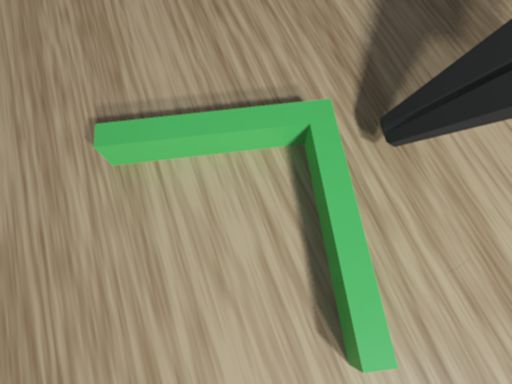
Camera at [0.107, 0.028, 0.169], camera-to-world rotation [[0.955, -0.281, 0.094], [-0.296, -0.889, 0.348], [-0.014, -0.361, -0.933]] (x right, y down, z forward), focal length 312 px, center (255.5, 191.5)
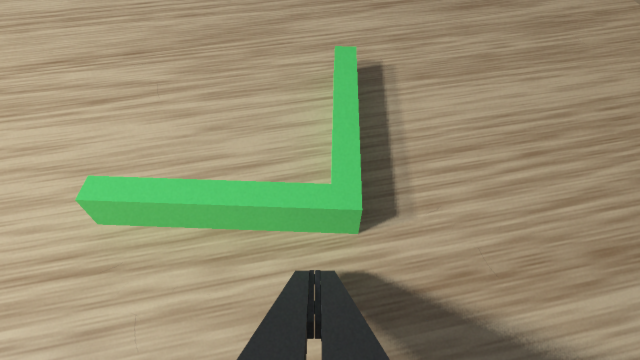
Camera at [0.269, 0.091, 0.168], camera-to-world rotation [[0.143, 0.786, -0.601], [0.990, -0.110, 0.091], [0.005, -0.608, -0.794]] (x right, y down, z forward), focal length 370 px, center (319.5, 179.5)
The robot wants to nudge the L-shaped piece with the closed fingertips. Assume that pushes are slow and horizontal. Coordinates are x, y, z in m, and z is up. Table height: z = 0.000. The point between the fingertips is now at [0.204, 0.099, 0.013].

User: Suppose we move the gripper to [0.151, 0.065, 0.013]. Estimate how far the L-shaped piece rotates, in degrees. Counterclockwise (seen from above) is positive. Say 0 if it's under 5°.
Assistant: -12
